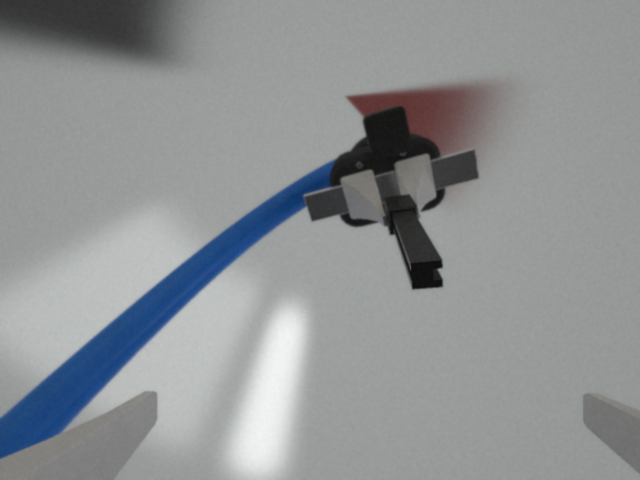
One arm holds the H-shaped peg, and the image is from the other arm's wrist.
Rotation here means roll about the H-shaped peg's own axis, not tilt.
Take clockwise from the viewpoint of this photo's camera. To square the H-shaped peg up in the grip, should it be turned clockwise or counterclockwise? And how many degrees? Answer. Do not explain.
Counterclockwise, 8°
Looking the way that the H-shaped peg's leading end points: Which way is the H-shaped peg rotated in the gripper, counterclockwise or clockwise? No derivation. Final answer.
Counterclockwise
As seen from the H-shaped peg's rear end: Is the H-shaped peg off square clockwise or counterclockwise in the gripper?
Counterclockwise
